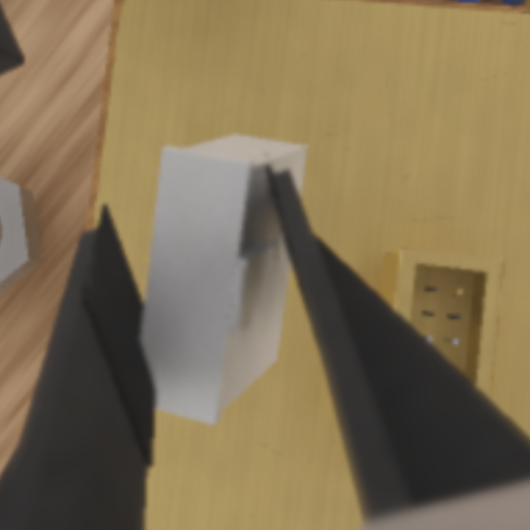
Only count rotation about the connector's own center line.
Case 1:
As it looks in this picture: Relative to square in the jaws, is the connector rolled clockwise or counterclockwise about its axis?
clockwise
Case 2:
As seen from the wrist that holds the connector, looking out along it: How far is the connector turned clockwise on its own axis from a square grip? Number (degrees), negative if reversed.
+26
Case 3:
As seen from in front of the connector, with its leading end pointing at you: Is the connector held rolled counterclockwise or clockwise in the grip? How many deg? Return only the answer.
26 degrees counterclockwise
